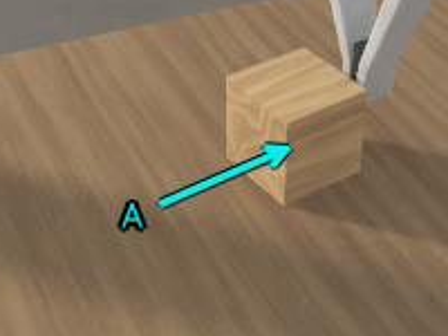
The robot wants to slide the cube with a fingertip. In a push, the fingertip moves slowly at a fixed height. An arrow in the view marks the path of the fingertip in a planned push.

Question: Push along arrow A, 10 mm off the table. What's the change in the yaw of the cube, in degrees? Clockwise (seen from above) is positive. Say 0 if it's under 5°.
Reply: 0
